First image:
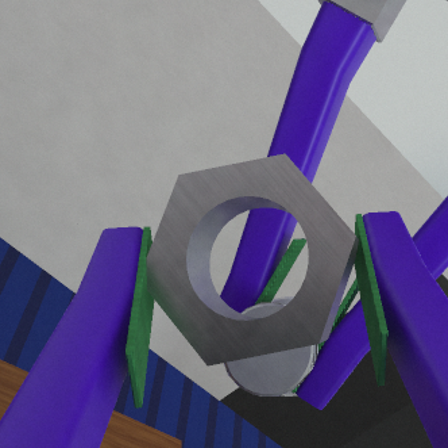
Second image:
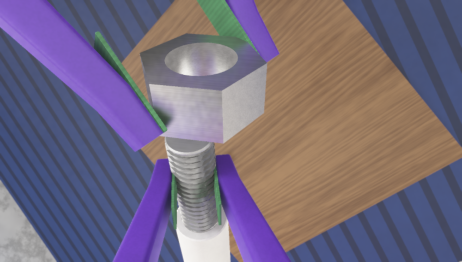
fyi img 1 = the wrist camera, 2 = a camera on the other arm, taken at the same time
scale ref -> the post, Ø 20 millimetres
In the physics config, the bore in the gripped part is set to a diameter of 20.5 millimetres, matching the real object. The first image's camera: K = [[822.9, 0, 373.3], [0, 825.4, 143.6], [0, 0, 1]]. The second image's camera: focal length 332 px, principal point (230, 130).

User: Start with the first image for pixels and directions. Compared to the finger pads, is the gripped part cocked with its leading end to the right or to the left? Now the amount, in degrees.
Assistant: Right, 9.4 deg

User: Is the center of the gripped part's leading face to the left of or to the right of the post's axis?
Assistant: Right

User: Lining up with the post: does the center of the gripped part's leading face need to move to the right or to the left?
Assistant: Left

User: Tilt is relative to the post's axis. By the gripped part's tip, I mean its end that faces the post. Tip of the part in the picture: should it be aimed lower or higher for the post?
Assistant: lower

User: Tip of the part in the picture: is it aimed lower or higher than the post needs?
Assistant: higher

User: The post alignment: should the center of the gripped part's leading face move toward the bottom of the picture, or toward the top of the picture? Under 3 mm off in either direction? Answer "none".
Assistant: Down

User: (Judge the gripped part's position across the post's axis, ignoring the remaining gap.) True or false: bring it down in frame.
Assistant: True
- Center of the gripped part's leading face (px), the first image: (264, 262)
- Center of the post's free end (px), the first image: (268, 349)
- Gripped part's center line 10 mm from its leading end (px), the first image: (254, 259)
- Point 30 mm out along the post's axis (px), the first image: (250, 352)
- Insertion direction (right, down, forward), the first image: [-0.02, 0.22, 0.97]
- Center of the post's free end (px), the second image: (189, 135)
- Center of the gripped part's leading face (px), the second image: (204, 107)
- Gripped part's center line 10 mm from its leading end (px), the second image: (202, 79)
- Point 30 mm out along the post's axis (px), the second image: (179, 70)
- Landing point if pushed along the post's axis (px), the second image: (210, 161)
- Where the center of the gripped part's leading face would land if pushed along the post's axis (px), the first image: (276, 271)

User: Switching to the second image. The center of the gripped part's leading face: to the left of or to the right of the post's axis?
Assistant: Right

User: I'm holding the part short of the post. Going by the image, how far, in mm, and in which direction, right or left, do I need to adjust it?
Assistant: 7 mm, left
